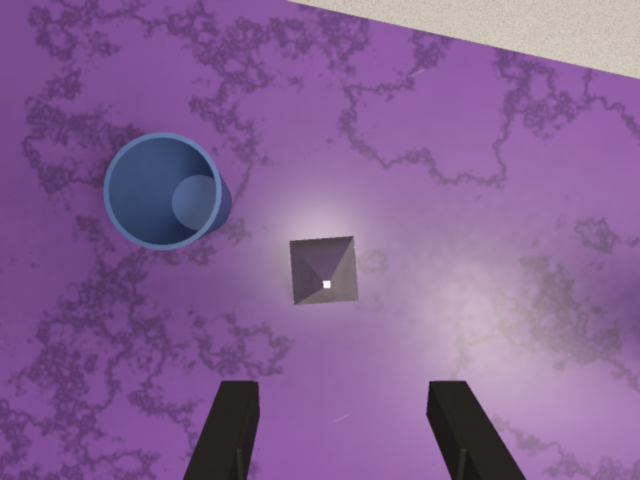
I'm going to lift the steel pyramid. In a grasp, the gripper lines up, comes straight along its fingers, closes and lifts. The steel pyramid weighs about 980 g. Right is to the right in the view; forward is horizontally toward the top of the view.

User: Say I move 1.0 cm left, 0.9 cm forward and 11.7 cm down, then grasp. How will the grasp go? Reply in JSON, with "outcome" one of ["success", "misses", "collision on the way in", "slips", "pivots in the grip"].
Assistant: {"outcome": "misses"}

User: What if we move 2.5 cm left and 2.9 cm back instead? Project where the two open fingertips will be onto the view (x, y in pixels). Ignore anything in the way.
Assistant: [192, 476] and [360, 475]

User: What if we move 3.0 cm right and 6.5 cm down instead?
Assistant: [332, 346] and [446, 346]
